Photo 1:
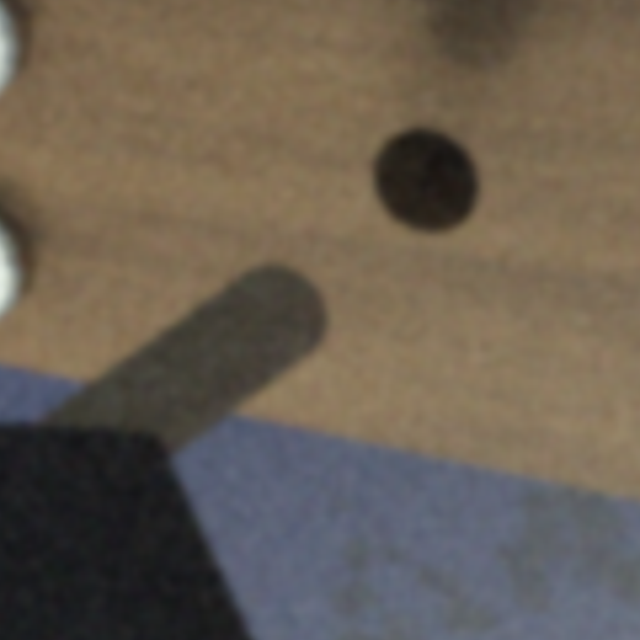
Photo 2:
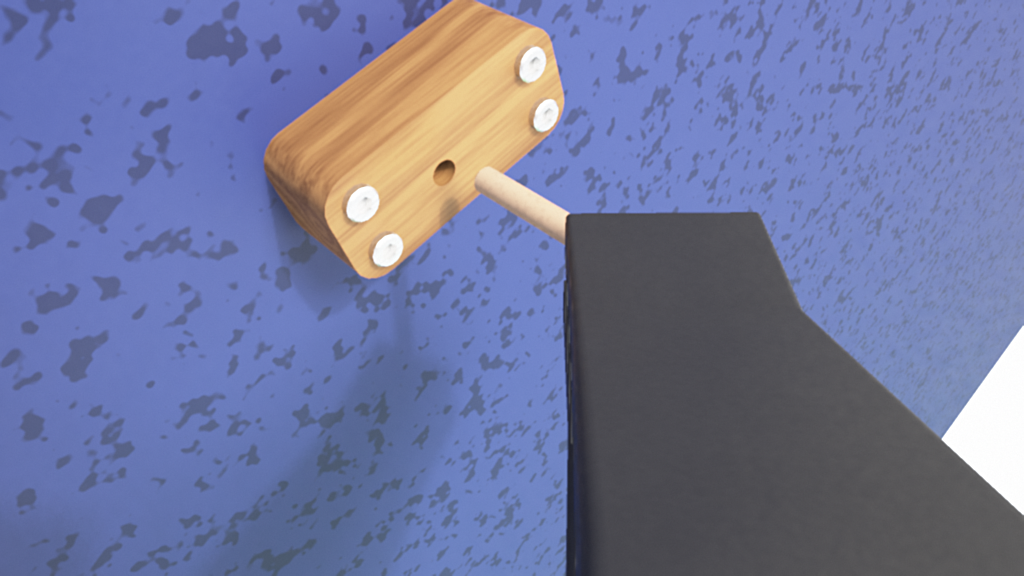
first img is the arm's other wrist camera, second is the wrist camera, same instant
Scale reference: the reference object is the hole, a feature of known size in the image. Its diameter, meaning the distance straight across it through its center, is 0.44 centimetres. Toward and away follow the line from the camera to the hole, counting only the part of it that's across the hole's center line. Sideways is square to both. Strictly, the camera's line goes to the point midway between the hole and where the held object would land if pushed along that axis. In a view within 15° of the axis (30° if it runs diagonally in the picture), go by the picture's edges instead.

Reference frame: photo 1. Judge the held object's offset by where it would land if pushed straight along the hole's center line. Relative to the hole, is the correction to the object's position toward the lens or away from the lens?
Toward the lens
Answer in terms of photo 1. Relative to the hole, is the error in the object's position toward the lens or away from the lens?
Away from the lens
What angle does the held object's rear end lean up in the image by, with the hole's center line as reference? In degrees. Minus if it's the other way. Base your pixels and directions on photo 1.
0
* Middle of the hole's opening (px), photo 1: (425, 181)
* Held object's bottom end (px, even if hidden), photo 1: (284, 308)
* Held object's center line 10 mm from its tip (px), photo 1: (148, 407)
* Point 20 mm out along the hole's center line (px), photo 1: (161, 370)
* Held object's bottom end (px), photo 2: (482, 178)
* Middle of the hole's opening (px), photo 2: (444, 172)
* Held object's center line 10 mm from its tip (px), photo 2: (529, 206)
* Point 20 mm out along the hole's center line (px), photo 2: (534, 229)
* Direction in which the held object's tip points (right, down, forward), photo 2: [-0.67, -0.47, 0.57]
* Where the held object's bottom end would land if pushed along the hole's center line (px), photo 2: (446, 156)
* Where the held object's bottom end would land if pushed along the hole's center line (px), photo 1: (389, 232)
